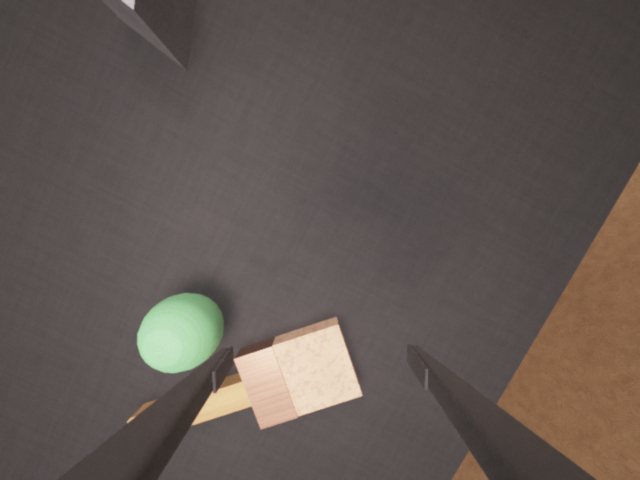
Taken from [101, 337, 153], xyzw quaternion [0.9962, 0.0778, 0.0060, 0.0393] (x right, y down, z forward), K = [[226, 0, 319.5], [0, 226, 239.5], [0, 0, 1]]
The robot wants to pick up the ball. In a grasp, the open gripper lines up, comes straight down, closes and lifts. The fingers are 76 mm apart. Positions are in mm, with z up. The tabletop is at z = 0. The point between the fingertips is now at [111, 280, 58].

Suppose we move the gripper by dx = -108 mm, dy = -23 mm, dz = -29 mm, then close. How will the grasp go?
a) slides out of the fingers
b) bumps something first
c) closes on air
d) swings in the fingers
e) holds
b
